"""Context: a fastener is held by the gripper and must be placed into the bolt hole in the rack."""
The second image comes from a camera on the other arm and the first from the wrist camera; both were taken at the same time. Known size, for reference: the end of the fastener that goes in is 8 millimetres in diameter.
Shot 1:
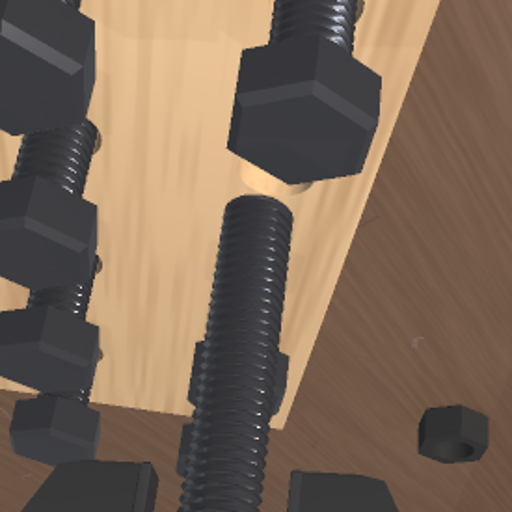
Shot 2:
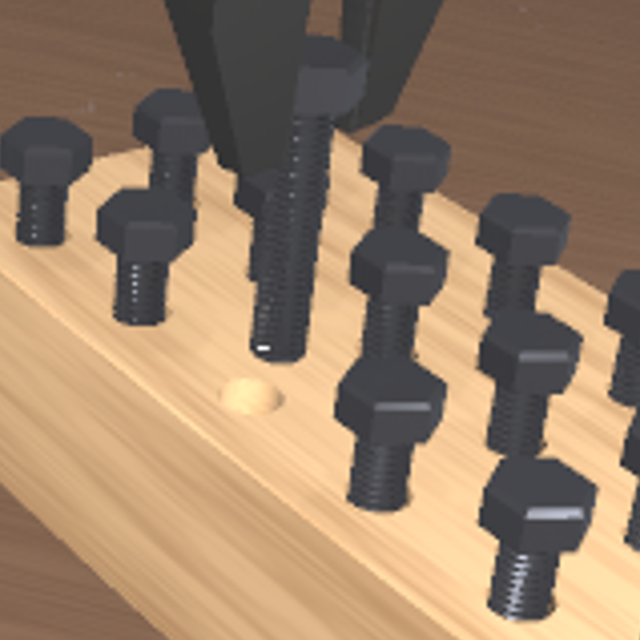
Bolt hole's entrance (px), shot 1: (276, 172)
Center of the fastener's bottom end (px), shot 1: (258, 214)
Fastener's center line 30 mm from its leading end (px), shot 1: (225, 462)
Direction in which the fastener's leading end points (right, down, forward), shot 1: [0.07, -0.87, 0.48]
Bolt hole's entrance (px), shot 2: (250, 396)
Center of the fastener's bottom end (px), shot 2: (277, 351)
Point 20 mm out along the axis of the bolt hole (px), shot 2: (264, 269)
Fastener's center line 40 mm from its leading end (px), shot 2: (310, 80)
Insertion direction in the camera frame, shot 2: [-0.16, 0.88, 0.45]
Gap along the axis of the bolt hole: 8.3 mm
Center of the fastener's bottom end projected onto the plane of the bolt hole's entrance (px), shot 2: (271, 403)
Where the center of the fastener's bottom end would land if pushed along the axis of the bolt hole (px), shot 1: (266, 155)
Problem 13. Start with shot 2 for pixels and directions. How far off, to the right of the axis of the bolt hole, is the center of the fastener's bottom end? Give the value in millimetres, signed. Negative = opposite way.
3.0
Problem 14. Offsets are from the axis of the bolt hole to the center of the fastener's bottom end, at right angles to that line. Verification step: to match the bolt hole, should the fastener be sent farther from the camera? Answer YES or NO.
YES
